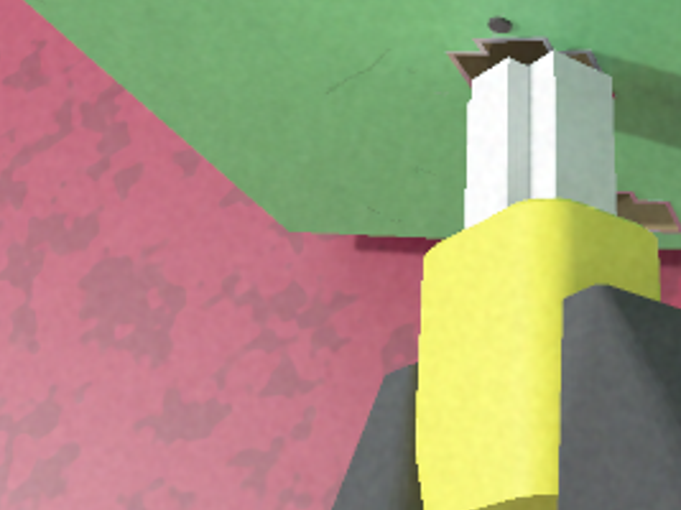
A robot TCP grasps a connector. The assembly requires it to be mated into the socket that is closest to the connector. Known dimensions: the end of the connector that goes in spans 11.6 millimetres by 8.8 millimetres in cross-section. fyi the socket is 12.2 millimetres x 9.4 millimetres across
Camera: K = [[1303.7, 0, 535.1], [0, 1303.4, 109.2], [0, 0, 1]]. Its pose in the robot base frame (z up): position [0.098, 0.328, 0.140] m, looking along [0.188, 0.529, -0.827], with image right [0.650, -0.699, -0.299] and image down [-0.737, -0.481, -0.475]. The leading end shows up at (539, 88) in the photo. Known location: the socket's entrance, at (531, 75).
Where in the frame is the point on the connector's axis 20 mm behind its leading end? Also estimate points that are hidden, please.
(539, 303)
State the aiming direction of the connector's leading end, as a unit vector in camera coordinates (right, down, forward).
[0.00, -0.87, 0.50]
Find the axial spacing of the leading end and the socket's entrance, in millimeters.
1
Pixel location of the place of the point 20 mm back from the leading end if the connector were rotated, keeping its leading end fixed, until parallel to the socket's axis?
(497, 304)
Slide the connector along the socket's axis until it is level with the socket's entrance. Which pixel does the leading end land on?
(541, 75)
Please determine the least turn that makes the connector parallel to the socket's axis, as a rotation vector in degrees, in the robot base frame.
[0, 0, -10]
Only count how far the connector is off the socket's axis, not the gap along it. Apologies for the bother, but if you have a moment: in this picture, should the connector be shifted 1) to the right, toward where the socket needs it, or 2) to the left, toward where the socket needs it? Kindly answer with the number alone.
2
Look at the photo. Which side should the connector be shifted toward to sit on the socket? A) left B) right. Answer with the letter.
A
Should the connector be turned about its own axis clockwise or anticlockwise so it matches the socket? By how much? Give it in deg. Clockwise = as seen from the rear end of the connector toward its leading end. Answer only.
32 degrees clockwise
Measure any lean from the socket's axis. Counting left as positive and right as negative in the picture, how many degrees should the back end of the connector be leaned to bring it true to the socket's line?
9°
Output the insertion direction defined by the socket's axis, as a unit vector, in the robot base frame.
[0.84, 0.54, 0.00]
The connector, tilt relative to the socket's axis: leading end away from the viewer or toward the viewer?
Away
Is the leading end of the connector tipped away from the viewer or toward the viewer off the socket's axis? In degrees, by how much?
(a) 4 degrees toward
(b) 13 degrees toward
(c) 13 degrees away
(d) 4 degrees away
d
